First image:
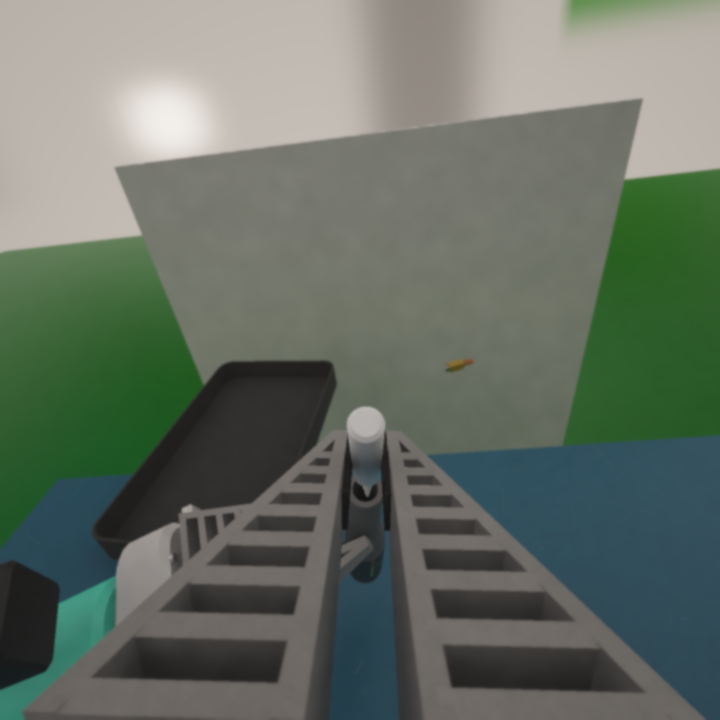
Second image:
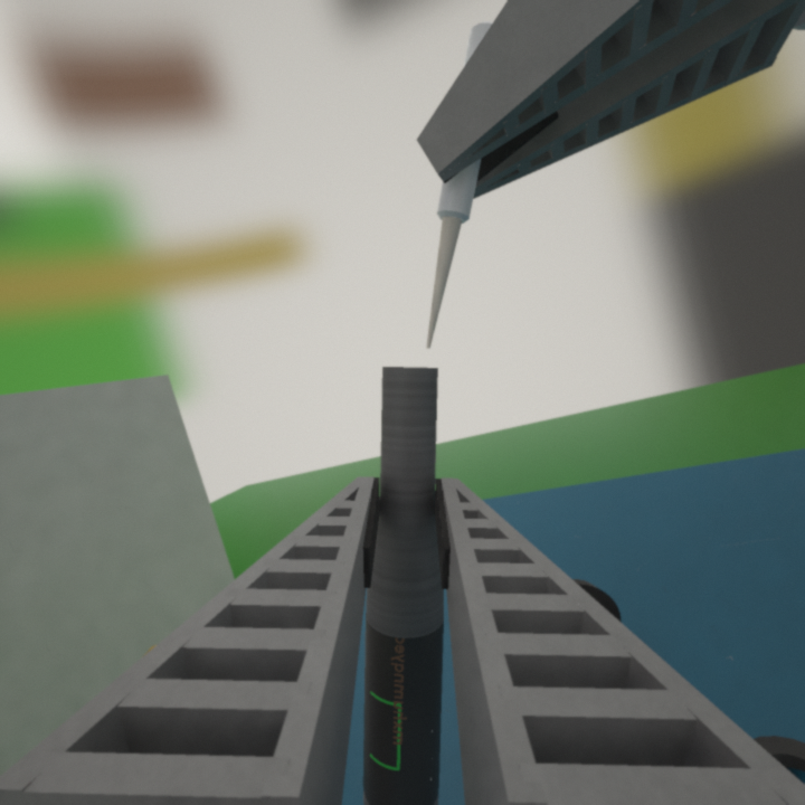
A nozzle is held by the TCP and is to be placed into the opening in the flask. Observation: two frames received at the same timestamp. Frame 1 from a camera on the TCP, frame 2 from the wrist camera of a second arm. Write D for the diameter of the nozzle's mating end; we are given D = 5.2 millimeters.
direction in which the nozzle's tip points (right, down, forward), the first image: [0.02, 0.51, 0.86]
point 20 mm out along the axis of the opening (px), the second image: x=411, y=292
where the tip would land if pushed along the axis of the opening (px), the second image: x=427, y=367
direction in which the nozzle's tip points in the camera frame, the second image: [-0.18, 0.97, 0.14]
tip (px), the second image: x=428, y=348
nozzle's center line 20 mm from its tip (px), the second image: x=442, y=272
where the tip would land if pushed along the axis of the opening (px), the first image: x=367, y=500
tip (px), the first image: x=367, y=495
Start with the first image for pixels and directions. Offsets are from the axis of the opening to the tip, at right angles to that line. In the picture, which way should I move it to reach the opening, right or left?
left
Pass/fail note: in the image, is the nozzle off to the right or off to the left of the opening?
Off to the right
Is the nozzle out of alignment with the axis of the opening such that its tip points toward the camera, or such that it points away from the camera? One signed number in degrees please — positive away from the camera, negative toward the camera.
+10
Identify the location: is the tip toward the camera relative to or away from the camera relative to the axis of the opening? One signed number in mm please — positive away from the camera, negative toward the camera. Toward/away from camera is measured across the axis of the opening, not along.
-5
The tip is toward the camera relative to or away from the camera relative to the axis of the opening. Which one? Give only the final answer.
toward
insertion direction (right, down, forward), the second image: [-0.02, 1.00, 0.07]
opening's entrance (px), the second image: x=410, y=367
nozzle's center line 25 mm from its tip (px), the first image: x=367, y=480
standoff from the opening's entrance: 5 mm
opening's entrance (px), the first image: x=365, y=488
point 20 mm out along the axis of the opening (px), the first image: x=365, y=467
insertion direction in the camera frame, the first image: [0.01, 0.65, 0.76]
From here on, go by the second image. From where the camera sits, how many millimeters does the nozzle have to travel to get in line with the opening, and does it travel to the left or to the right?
5 mm, to the left
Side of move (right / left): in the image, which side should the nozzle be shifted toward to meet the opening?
Left
